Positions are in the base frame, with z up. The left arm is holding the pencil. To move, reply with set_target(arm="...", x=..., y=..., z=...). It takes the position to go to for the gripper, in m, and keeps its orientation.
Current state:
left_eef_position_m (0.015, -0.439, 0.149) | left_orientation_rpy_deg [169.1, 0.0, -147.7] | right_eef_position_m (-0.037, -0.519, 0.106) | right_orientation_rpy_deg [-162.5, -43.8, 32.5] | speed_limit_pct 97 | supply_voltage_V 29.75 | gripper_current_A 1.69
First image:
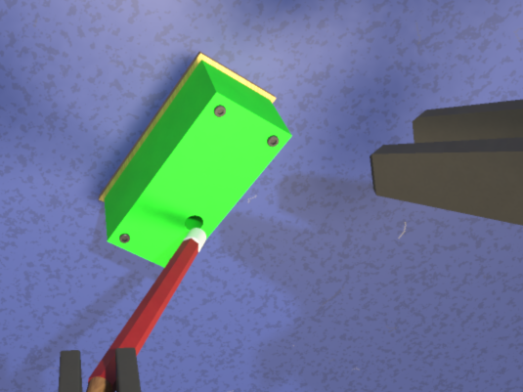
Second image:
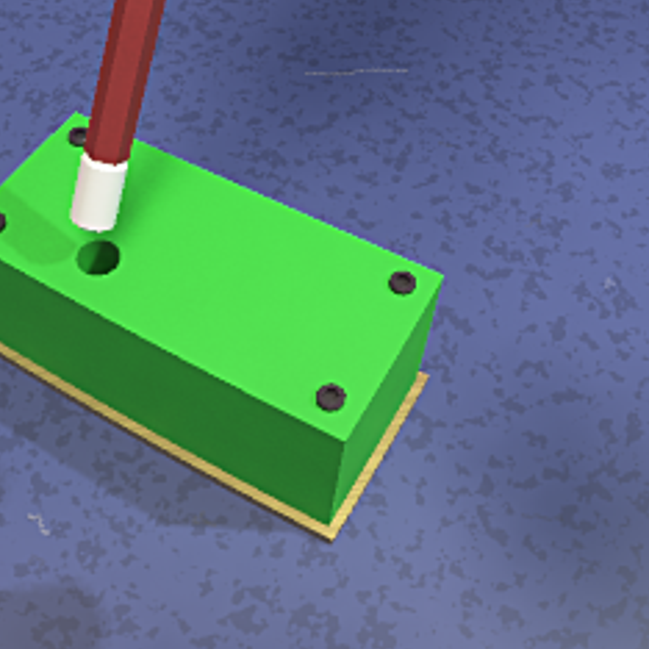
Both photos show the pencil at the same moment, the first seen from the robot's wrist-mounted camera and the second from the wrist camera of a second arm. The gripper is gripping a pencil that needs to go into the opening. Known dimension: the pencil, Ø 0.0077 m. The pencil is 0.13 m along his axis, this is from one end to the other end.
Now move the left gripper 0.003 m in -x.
set_target(arm="left", x=0.012, y=-0.439, z=0.149)

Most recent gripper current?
1.69 A

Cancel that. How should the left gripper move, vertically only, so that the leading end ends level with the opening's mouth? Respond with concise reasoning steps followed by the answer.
Now at (0.015, -0.439, 0.149)
Move by (0.000, 0.000, -0.009)
x: 0.015 + 0.000 = 0.015
y: -0.439 + 0.000 = -0.439
z: 0.149 - 0.009 = 0.140
Answer: set_target(arm="left", x=0.015, y=-0.439, z=0.140)
